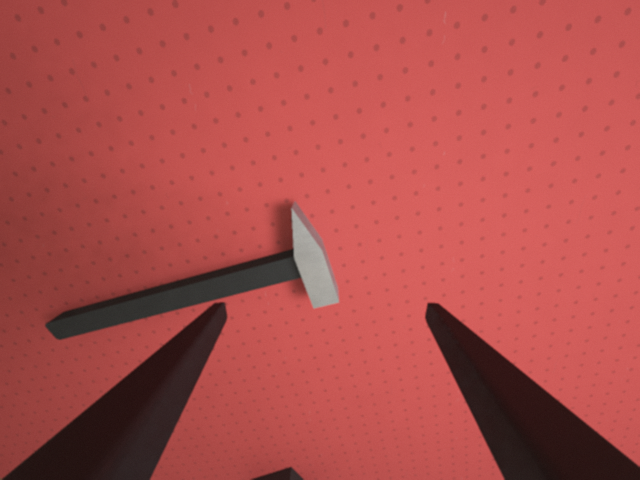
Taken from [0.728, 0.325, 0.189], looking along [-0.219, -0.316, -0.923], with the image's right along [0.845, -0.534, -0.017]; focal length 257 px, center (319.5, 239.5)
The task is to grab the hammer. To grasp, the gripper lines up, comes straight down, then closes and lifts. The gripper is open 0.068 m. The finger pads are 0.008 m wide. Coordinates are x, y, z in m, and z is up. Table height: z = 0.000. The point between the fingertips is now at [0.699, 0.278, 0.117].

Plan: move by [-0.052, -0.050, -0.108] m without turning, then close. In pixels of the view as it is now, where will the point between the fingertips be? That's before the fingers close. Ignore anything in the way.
[303, 296]

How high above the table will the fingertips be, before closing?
0.009 m

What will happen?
It's held firmly, and lifts cleanly.
